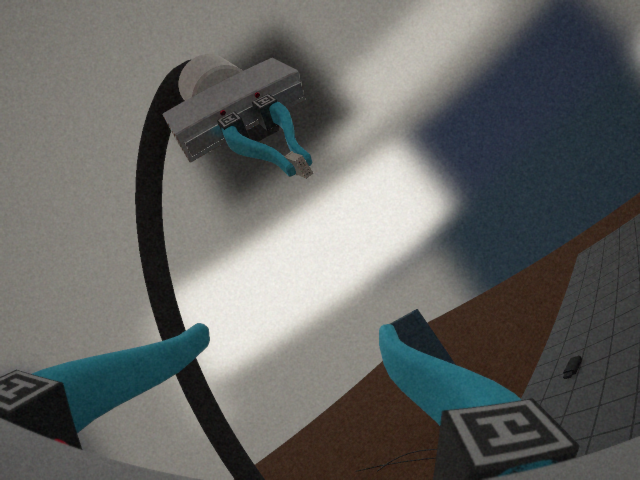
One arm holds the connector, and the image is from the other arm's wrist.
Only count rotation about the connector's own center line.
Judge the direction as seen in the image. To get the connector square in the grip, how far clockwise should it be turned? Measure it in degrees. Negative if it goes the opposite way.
8.2

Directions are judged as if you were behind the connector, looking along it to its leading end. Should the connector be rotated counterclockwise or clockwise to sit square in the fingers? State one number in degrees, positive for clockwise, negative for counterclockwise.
-8.2

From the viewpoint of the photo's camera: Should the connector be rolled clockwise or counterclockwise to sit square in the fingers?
Clockwise

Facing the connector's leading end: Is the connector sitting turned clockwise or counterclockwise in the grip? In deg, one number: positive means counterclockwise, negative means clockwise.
8.2
